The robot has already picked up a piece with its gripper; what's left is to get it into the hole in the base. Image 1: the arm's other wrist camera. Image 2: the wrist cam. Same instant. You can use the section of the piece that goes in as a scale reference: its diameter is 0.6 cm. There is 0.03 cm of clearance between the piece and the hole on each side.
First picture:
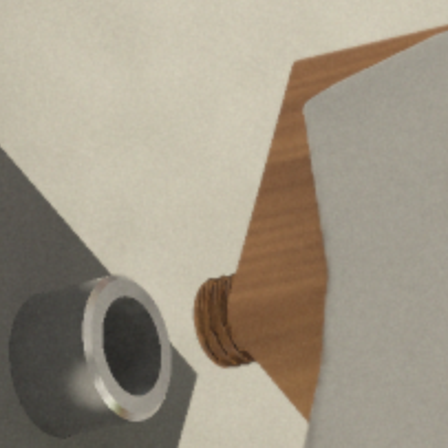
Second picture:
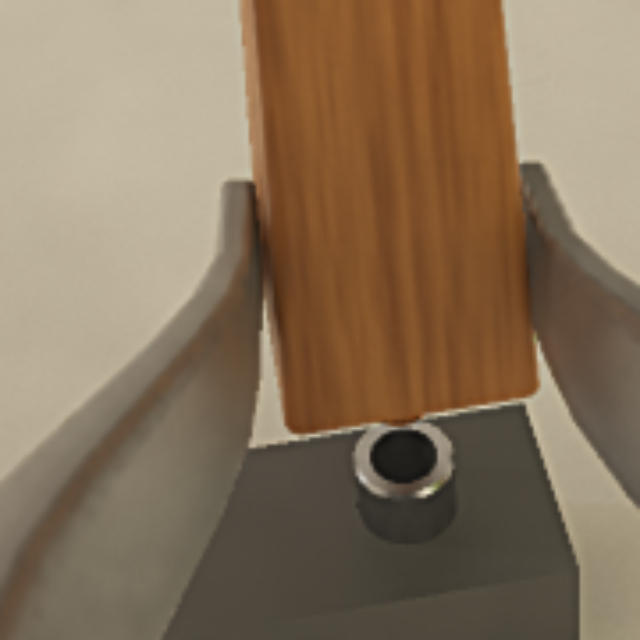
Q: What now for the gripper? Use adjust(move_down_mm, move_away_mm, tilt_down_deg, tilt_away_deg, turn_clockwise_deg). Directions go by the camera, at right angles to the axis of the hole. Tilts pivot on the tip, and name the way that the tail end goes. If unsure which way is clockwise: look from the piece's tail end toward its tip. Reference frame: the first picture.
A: adjust(0.1, -0.1, 0, 0, 0)
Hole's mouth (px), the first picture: (132, 345)
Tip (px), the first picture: (217, 324)
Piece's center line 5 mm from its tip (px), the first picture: (279, 309)
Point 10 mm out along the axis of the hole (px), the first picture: (252, 316)
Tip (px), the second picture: (399, 403)
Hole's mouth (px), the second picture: (403, 455)
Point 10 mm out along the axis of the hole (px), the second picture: (397, 383)
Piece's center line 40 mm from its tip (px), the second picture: (370, 65)
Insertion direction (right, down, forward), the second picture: [0.10, 0.85, 0.53]
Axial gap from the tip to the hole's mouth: 0.0071 m
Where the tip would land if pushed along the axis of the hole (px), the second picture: (403, 454)
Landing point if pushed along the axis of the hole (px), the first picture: (132, 344)
